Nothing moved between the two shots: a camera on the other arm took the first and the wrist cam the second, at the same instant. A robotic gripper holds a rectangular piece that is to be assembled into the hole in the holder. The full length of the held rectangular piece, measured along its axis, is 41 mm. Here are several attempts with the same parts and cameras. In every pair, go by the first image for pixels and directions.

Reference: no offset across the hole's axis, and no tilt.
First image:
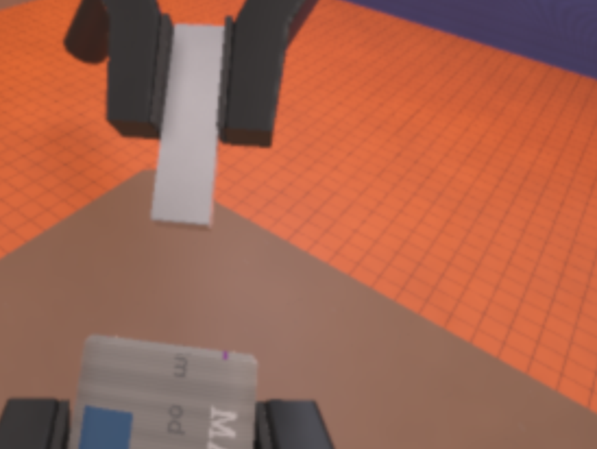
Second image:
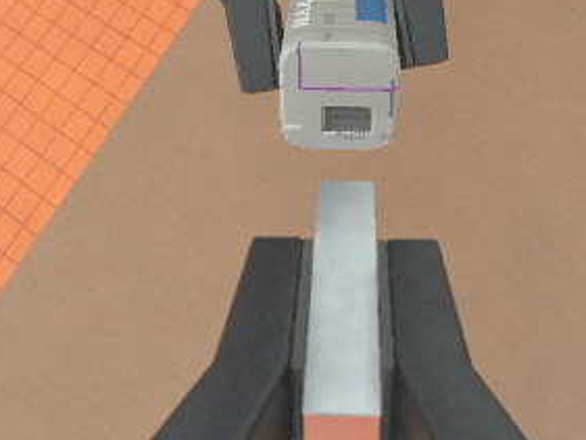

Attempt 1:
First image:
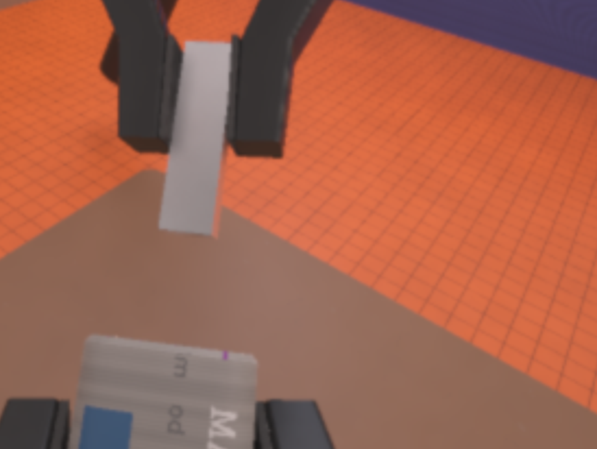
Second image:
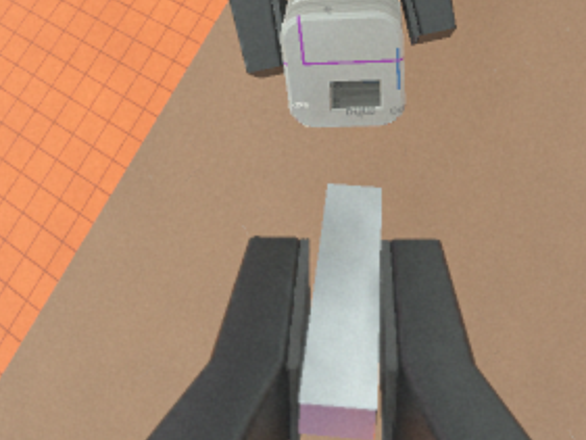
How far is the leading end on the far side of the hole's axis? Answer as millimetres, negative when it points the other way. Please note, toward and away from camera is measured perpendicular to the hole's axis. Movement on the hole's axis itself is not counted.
9.1
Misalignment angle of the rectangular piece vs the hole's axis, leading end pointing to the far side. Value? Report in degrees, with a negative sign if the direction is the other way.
3
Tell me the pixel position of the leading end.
[188, 234]

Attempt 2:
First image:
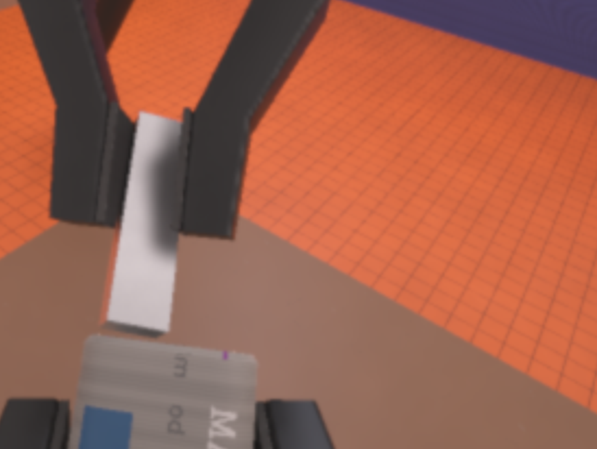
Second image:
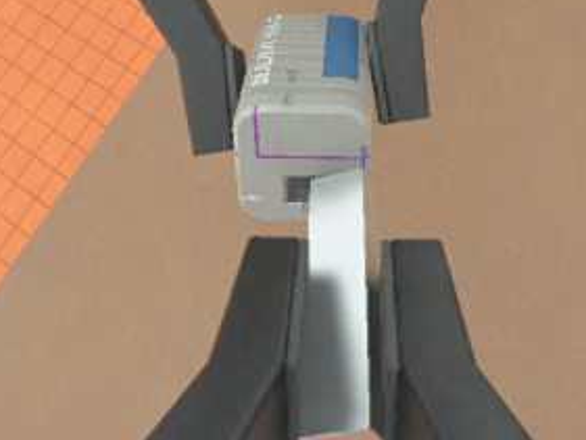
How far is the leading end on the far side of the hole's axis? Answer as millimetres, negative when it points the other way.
-3.3
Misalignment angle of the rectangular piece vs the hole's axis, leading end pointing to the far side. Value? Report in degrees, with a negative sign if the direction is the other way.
-10
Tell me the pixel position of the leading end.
[132, 330]
